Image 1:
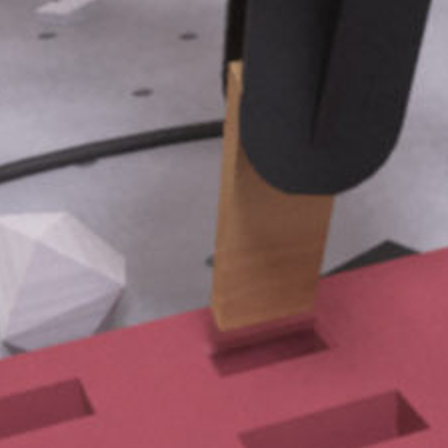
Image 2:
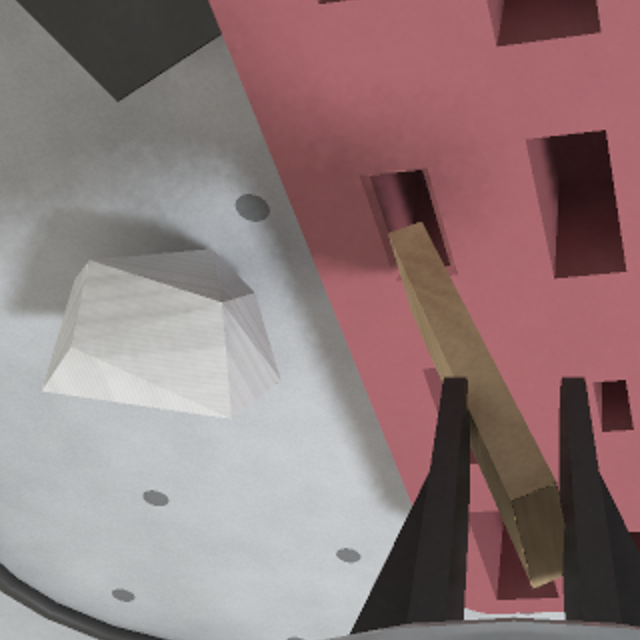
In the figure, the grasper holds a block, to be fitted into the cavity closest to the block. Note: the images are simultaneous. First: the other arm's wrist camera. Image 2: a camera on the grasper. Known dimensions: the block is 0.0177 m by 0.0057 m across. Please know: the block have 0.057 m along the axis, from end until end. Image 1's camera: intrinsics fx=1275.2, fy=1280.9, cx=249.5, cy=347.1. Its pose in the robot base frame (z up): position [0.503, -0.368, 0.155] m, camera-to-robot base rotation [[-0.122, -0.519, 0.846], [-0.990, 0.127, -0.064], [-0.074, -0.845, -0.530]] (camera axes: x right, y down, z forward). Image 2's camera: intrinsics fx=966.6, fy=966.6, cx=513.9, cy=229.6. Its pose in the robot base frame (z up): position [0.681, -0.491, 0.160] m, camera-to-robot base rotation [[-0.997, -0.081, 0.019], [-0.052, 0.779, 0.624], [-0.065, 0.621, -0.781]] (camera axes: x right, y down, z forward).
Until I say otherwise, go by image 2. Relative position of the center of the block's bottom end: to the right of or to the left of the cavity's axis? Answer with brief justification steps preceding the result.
Tip at x=416, y=269, cavity at x=410, y=226
Gap along the axis ≈ 9.8 mm
Pushed straight in, it lands at x=424, y=232
Its miss has a component of 15.3 px right
Scale that way ≈ 5.81 px/mm
Offset = 15.3 / 5.81 = 2.6 mm
=> right
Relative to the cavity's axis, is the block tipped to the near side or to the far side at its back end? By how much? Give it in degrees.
10° to the near side
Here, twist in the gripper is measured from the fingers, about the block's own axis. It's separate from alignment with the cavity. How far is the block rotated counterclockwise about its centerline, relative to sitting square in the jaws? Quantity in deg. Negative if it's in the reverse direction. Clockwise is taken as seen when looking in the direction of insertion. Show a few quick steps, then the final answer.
Across its tip, its midline runs from x=400, y=275 to x=432, y=263
Square in the fingers, that would run from x=400, y=272 to x=433, y=265
So it's rolled about 9° counterclockwise
=> 9
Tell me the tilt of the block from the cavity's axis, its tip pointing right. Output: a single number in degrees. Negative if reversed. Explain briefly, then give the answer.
Tip at x=416, y=269
50 mm back along its center line: x=522, y=492
If it were straight, that would be at x=359, y=530
The difference has a component of 149.7 px right
At about 7.96 px/mm, that's 149.7 / 7.96 = 18.8 mm
Its back end leans asin(18.8 / 50) = 22° that way, so its tip points left
=> -22
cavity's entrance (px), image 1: x=269, y=347
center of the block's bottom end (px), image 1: x=262, y=308
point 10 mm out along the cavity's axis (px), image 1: x=265, y=300
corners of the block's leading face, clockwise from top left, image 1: x=210, y=307, x=302, y=285, x=313, y=310, x=220, y=332
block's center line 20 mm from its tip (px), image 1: x=271, y=236
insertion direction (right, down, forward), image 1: [0.07, 0.85, 0.53]
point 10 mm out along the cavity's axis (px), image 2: x=401, y=264
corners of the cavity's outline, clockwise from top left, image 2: x=368, y=179, x=421, y=173, x=449, y=270, x=400, y=275
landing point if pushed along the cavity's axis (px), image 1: x=265, y=354
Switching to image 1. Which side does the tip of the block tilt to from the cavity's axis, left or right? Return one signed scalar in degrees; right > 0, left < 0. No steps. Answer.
-7
